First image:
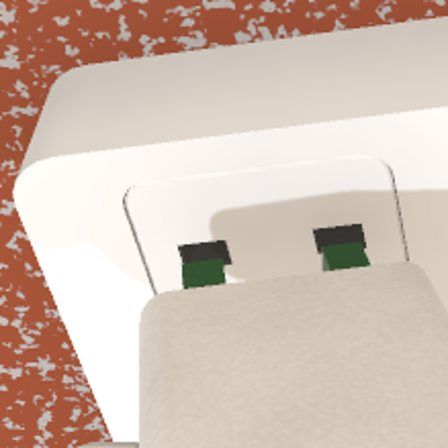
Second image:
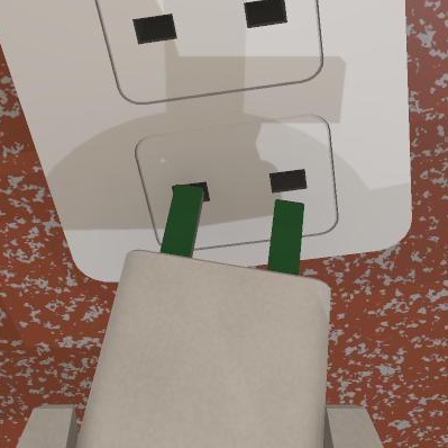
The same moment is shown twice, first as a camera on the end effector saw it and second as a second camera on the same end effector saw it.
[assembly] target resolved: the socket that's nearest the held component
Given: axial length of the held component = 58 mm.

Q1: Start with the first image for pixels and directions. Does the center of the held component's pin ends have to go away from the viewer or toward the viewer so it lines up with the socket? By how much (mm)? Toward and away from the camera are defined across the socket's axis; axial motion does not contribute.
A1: 0.0 mm

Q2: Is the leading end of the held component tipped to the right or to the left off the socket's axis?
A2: left

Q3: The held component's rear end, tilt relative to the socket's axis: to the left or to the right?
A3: right

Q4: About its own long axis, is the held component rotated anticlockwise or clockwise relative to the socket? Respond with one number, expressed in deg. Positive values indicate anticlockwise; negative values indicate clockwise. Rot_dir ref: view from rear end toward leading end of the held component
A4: -9

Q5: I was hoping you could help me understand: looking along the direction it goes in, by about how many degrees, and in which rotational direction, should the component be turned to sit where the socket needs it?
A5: 9° counterclockwise

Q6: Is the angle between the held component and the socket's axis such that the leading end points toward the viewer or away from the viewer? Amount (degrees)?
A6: away, 22°

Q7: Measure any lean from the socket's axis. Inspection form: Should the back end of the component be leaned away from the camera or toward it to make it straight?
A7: The back end should be leaned 22° away from the camera.
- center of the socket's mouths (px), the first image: x=272, y=247
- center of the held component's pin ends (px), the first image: x=272, y=263
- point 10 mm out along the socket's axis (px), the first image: x=268, y=299
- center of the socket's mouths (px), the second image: x=239, y=187
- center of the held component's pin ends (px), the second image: x=239, y=196
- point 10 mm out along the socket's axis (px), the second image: x=241, y=219
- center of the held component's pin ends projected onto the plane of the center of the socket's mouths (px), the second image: x=238, y=187
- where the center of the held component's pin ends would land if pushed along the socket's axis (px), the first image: x=273, y=247

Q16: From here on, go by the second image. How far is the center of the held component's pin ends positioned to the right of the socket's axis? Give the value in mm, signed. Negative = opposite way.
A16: -0.2
